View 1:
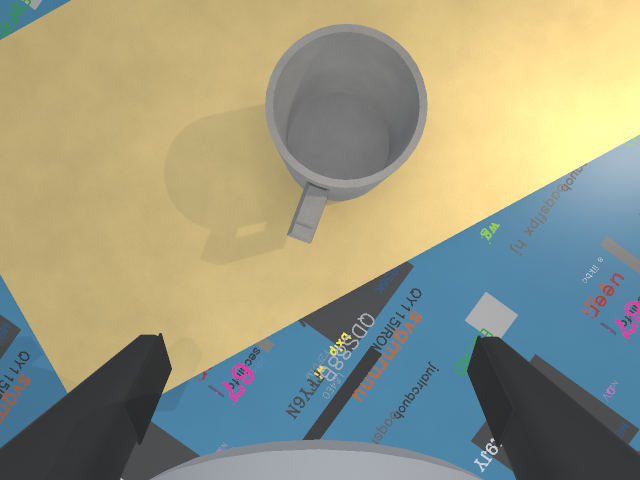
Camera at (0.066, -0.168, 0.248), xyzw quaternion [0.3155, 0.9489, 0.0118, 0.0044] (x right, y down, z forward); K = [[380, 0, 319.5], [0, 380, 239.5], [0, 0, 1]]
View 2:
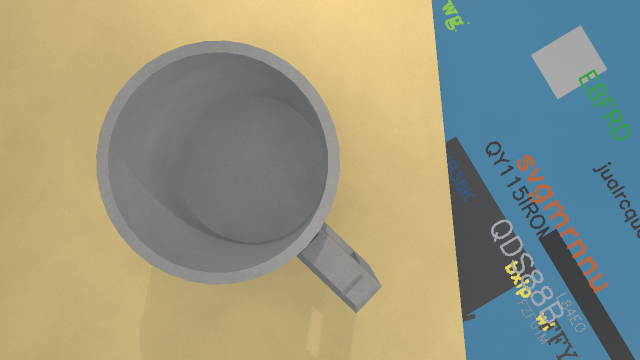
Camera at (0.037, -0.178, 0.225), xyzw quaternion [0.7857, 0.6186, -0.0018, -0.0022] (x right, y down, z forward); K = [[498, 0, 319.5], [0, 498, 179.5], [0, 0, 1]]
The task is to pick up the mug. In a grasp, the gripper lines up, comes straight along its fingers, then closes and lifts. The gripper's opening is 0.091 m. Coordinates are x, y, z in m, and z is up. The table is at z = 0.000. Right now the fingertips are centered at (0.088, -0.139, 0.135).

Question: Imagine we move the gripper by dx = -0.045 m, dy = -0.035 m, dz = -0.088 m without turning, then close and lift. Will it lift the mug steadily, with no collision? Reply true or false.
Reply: true

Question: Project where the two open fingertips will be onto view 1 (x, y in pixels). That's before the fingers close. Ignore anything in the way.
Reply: (261, 195) and (434, 196)

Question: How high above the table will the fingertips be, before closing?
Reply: 0.047 m
